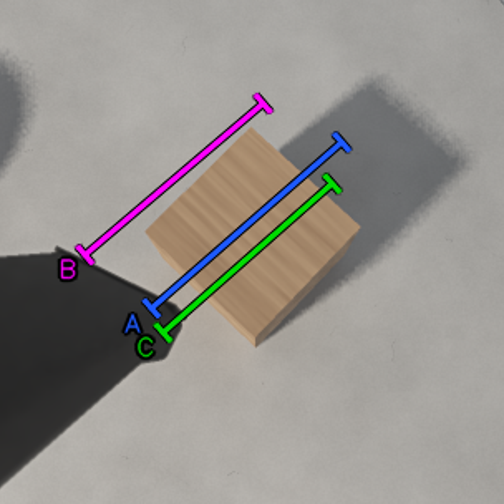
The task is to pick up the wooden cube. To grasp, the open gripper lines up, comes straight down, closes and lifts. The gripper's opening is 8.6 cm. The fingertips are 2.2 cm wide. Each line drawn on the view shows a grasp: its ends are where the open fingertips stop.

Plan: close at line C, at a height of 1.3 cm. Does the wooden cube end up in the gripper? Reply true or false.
true
